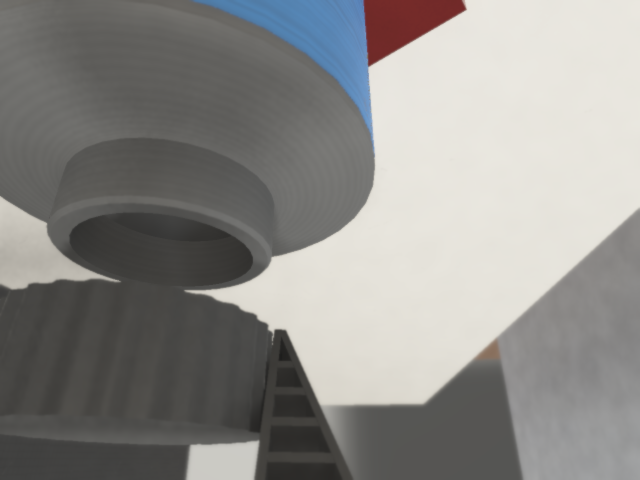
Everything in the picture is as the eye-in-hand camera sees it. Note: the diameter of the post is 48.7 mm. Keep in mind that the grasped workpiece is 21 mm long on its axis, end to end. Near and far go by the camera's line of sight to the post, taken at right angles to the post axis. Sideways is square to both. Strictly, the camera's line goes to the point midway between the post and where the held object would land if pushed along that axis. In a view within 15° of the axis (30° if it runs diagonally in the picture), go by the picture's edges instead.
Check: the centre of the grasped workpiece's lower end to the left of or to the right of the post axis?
Left
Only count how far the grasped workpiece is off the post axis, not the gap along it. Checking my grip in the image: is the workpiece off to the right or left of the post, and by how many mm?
Left, 1.3 mm
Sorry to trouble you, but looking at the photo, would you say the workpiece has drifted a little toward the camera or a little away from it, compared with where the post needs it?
away
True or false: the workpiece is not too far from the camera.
False
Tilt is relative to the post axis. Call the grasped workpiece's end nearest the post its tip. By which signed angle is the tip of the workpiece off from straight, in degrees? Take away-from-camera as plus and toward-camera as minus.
+2°
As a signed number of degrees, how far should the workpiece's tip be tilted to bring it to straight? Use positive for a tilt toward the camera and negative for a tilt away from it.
+2°
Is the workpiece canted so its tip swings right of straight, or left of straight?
Right
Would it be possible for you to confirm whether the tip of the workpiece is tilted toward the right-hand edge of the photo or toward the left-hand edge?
It is tilted toward the right-hand edge.
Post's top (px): (166, 255)
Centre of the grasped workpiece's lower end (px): (147, 329)
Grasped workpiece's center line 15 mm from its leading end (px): (132, 401)
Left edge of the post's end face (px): (51, 239)
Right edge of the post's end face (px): (264, 269)
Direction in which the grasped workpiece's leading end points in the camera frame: [0.01, -0.87, 0.49]
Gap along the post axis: 16.5 mm
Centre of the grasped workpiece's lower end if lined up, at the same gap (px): (154, 326)
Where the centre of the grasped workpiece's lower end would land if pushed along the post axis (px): (159, 260)
